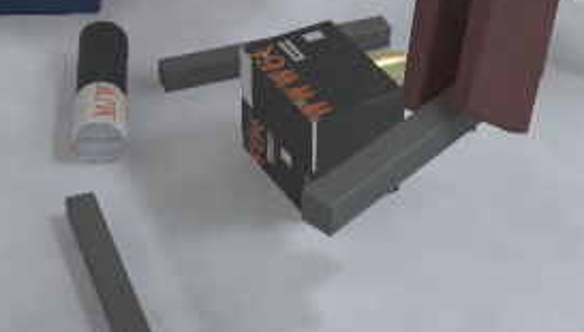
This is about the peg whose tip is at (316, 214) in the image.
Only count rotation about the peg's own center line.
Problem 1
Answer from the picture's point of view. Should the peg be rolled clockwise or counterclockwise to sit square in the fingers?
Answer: Counterclockwise
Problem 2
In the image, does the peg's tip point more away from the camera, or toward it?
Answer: Toward
